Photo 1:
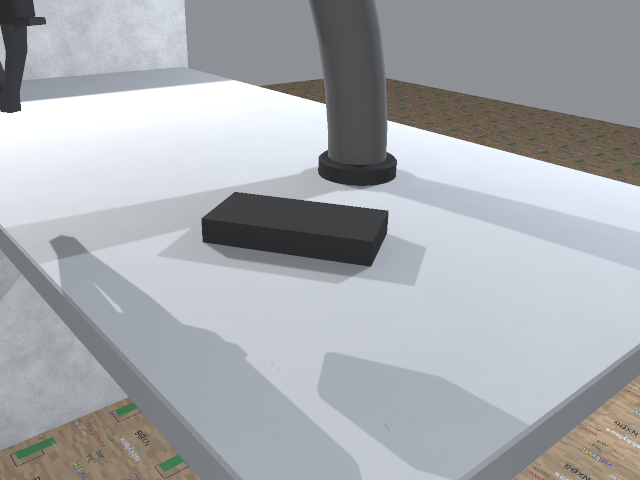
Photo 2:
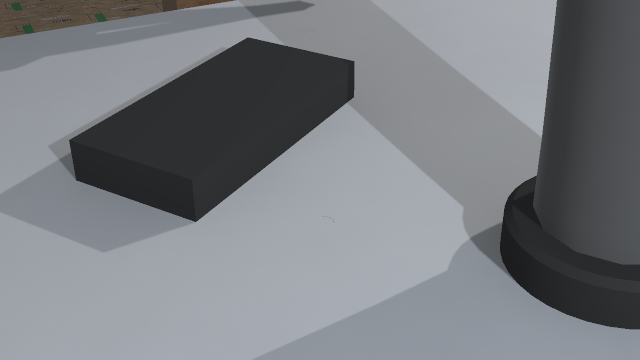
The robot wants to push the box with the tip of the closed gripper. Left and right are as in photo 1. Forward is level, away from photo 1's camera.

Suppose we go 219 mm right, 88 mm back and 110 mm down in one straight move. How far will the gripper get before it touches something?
About 199 mm
